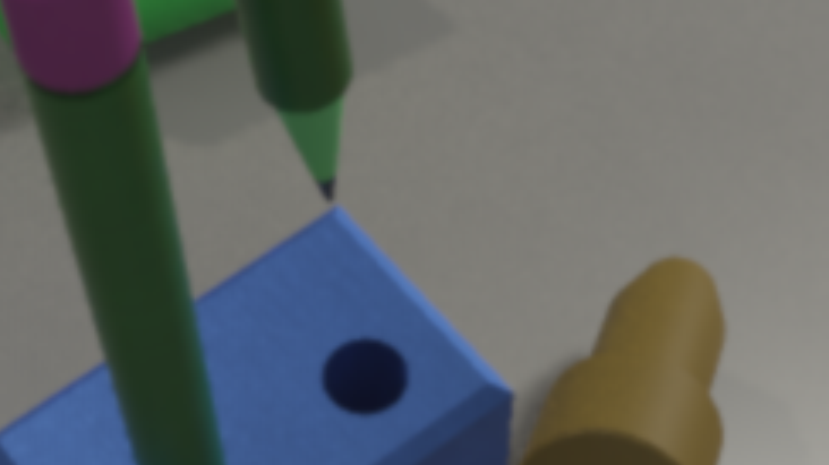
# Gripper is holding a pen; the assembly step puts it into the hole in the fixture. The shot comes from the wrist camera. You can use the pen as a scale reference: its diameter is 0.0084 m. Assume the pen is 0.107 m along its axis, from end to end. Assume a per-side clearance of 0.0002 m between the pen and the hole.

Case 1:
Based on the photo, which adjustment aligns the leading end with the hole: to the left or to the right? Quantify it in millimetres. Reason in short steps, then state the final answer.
Leading end at [329, 198], hole at [365, 376]
Gap along the axis ≈ 22.6 mm
Pushed straight in, it lands at [338, 323]
Its miss has a component of 23.4 px to the left
Scale that way ≈ 9.91 px/mm
Offset = 23.4 / 9.91 = 2.4 mm
Answer: 2.4 mm right
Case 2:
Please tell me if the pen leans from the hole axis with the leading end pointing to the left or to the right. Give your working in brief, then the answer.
Leading end at [329, 198]
20 mm back along its center line: [302, 65]
If it were straight, that would be at [319, 63]
The difference has a component of 17.6 px to the left
At about 12.14 px/mm, that's 17.6 / 12.14 = 1.4 mm
Its rear end leans asin(1.4 / 20) = 4° that way, so its leading end points to the right
Answer: Right
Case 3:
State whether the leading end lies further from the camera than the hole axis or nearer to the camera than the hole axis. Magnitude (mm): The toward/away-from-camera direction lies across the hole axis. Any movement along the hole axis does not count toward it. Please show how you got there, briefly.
Leading end at [329, 198], hole at [365, 376]
Gap along the axis ≈ 22.6 mm
Pushed straight in, it lands at [338, 323]
Its miss has a component of 54.7 px further from the camera
Scale that way ≈ 8.63 px/mm
Offset = 54.7 / 8.63 = 6.3 mm
Answer: 6.3 mm further
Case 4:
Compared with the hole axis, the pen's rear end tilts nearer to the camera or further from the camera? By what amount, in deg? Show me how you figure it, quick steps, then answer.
Leading end at [329, 198]
20 mm back along its center line: [302, 65]
If it were straight, that would be at [319, 63]
The difference has a component of 0.6 px nearer to the camera
At about 9.75 px/mm, that's 0.6 / 9.75 = 0.1 mm
Its rear end leans asin(0.1 / 20) = 0° that way
Answer: 0°
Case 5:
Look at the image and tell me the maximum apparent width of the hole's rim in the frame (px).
88
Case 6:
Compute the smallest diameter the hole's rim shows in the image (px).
77
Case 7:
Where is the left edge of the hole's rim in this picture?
[321, 379]
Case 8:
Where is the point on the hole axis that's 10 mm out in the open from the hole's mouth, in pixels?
[362, 326]
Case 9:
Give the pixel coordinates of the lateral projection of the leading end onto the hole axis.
[359, 255]
